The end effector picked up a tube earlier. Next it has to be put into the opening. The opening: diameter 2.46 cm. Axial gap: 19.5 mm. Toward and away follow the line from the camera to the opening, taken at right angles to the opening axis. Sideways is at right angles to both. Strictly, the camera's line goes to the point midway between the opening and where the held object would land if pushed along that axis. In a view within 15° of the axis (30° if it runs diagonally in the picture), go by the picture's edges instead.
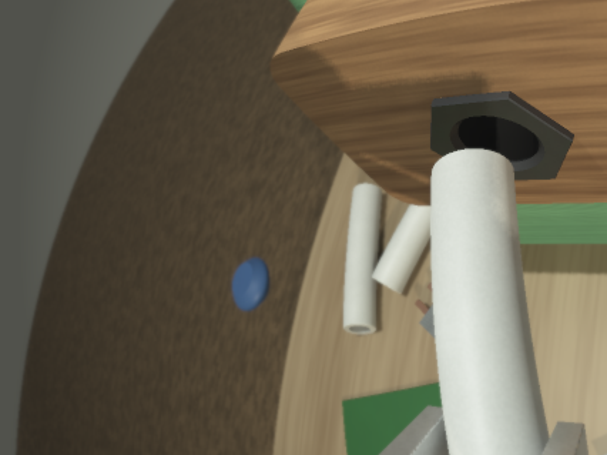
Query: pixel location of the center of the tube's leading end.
(472, 174)

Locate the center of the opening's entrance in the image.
(496, 145)

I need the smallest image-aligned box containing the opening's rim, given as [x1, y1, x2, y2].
[456, 120, 537, 167]

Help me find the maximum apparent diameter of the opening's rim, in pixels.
83 px

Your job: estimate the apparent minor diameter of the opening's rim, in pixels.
44 px

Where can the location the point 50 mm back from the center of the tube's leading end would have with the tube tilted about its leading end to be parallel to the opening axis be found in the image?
(433, 386)

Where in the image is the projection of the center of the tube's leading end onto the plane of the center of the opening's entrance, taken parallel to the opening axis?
(490, 109)

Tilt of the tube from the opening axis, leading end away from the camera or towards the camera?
away

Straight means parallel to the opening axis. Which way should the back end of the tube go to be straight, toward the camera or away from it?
Away from the camera, by 8°.

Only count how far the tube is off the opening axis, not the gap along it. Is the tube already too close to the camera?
Yes

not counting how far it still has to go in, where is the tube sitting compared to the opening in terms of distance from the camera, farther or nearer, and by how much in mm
nearer, 17 mm

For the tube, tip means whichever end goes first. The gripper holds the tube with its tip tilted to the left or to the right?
The tip is tilted to the left.
